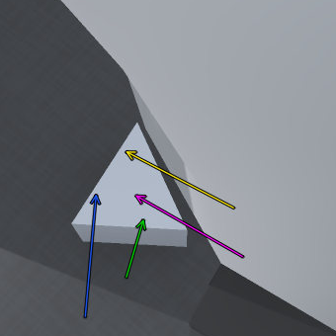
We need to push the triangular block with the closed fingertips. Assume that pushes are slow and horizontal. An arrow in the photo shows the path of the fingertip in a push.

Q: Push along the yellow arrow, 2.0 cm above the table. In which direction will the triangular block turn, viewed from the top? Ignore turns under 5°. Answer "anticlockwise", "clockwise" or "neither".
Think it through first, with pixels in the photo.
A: The push goes from (233, 207) to (126, 152).
In the photo, it goes mostly left.
The center of mass is at (134, 201).
The push's line passes above the center of mass.
Pushing left, above the center of mass, turns it counterclockwise.
Answer: anticlockwise
